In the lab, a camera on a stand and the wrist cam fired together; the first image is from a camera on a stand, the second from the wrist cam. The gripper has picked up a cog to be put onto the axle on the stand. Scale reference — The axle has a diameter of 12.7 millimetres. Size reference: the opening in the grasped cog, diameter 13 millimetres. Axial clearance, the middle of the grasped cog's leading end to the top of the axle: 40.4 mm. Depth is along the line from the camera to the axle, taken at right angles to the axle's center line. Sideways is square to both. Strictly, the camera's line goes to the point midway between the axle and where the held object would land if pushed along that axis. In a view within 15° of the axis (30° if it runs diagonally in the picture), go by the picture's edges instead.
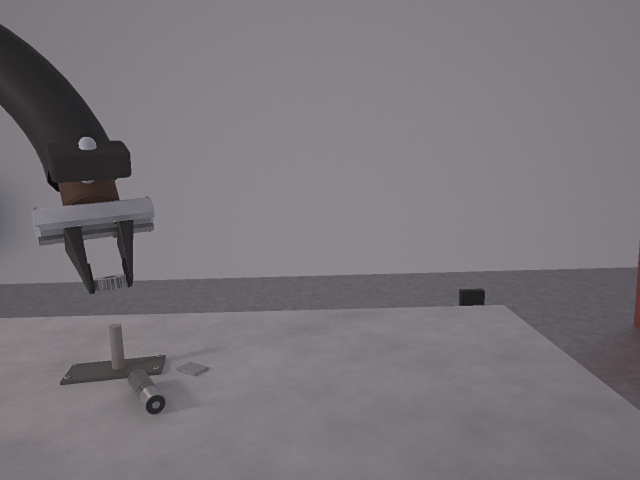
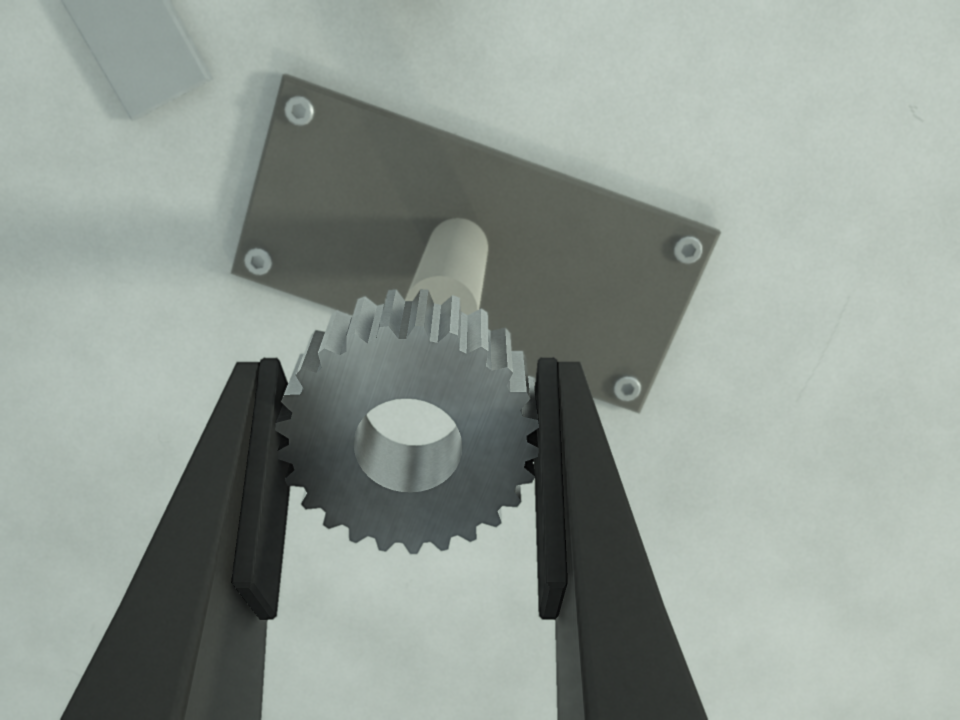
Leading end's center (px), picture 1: [111, 287]
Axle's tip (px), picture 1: [114, 325]
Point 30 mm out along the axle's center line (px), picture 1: [112, 297]
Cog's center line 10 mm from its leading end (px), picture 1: [109, 278]
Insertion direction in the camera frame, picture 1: [0.03, 0.99, 0.15]
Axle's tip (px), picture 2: [440, 312]
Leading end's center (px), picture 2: [413, 402]
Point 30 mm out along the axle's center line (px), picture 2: [422, 377]
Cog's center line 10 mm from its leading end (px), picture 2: [408, 441]
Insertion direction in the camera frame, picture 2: [0.05, -0.35, 0.93]
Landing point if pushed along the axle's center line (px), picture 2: [440, 308]
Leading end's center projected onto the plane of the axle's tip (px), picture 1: [115, 325]

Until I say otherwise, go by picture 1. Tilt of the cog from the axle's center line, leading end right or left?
Right

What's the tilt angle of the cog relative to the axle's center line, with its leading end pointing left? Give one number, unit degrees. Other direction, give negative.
-3

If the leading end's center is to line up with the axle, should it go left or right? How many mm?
0 mm

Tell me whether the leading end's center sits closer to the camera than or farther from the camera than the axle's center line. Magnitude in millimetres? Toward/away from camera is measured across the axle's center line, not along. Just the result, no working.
Closer, 1 mm

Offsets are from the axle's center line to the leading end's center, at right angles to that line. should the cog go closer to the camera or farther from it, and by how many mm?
farther from the camera, 1 mm

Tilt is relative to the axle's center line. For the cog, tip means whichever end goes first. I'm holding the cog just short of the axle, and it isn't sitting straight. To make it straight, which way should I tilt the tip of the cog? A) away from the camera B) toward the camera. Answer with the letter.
A

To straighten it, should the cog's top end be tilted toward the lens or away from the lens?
Toward the lens, 5 degrees.
